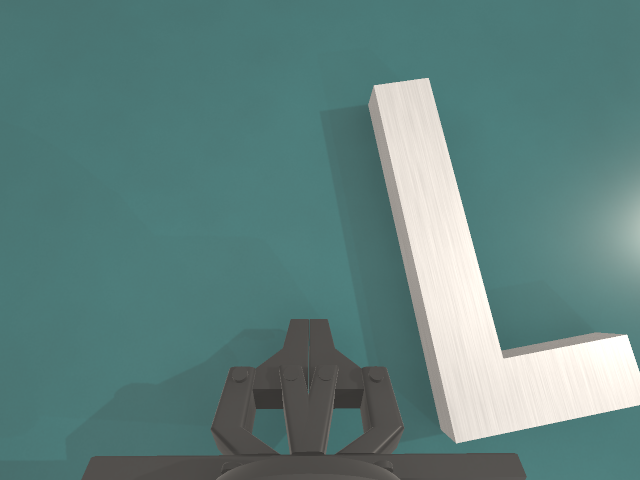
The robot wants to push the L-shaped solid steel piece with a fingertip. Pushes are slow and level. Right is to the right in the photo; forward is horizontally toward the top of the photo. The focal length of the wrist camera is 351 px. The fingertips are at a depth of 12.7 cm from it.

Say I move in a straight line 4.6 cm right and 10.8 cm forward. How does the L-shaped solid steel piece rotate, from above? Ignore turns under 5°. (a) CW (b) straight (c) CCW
a

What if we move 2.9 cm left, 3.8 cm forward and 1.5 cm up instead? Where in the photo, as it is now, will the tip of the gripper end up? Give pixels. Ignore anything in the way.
[223, 215]

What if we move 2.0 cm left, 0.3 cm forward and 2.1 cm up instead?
[244, 324]

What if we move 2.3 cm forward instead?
[309, 266]
